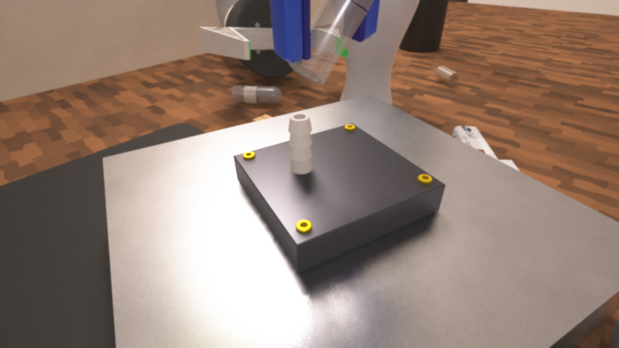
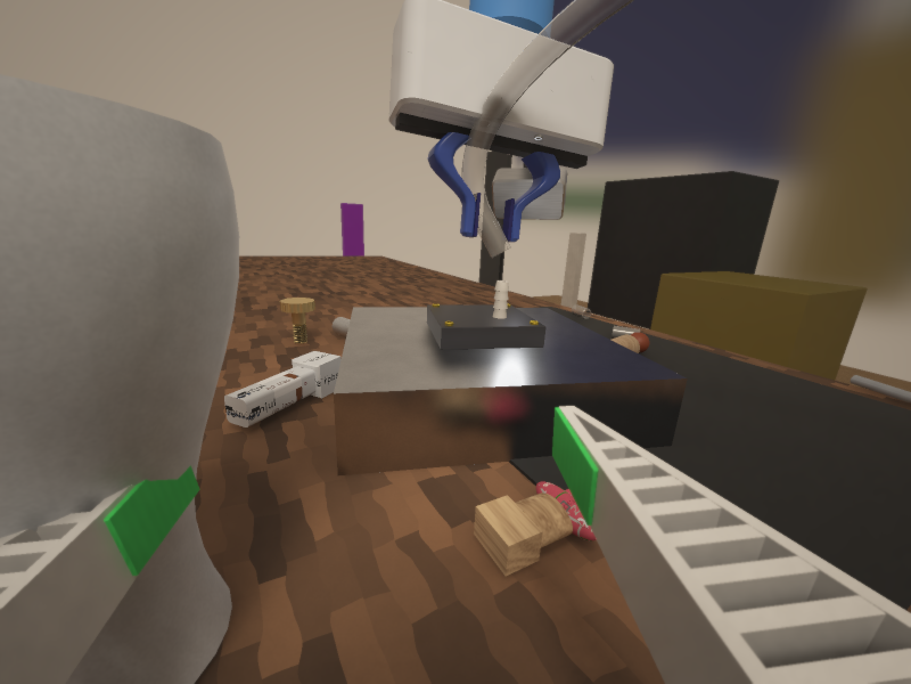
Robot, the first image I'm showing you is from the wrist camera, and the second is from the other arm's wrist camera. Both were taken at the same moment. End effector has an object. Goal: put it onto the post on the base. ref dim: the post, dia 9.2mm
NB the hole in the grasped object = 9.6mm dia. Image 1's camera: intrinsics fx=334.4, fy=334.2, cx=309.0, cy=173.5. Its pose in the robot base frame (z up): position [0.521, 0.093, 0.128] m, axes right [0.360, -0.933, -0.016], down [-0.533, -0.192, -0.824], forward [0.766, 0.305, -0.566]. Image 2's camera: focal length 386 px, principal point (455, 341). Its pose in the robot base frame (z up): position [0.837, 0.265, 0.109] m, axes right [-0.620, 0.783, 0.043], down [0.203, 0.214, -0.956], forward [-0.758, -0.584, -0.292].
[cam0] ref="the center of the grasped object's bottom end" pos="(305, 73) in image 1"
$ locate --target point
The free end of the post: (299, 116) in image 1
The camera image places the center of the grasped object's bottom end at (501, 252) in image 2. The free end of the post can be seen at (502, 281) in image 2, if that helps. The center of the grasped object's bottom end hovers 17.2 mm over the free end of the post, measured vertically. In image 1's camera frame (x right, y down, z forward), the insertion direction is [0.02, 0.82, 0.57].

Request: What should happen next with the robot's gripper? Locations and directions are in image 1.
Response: Tilt the object's tail end 32 deg left and 4 deg to the near side, pivoting on its bottom. Shift the object 3 mm left and 3 mm to the far side. Then push it straight on.
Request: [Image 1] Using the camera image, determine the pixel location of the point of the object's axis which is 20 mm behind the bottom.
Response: (338, 17)
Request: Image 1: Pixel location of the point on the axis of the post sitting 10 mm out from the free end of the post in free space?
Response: (298, 90)
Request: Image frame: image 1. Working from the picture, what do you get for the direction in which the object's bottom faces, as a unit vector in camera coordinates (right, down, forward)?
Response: [-0.52, 0.74, 0.42]
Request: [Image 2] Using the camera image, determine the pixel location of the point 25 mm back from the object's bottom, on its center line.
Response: (482, 216)
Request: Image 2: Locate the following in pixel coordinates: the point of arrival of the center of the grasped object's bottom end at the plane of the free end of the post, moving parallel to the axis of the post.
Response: (499, 280)
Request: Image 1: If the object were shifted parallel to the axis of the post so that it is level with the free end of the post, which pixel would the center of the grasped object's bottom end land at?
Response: (306, 120)
